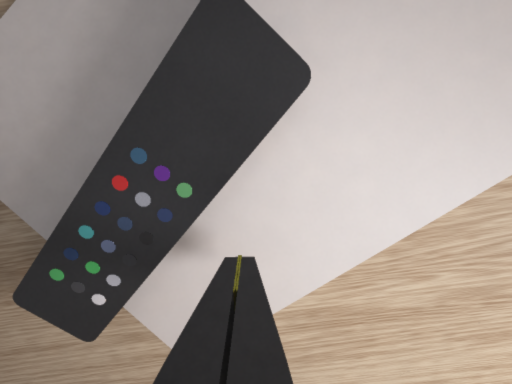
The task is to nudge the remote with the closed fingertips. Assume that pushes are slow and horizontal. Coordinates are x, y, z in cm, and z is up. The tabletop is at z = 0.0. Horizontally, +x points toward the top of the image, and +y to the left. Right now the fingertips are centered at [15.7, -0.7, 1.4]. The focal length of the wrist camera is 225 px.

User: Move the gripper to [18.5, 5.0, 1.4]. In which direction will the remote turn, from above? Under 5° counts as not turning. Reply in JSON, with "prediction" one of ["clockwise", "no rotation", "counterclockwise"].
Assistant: {"prediction": "clockwise"}

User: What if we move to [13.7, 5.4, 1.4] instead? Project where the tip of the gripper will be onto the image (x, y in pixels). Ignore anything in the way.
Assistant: [133, 297]
